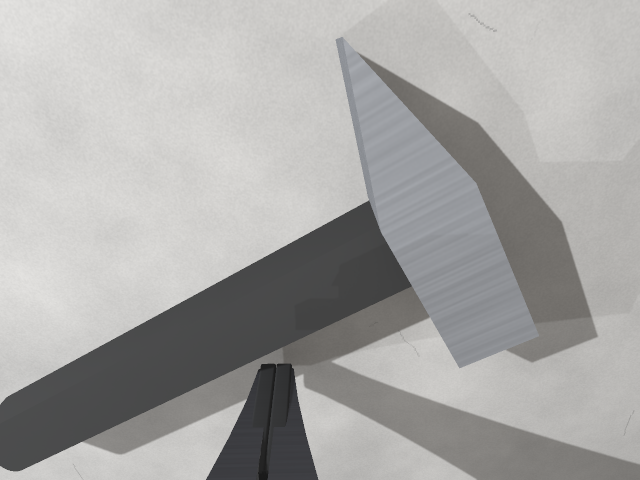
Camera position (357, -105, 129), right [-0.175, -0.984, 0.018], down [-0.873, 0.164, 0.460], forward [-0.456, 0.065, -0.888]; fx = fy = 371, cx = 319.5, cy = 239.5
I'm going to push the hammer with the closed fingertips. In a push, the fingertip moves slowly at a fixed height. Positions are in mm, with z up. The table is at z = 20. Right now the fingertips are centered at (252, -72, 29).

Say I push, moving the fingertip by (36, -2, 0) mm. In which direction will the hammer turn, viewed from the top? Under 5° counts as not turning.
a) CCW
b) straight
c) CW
c
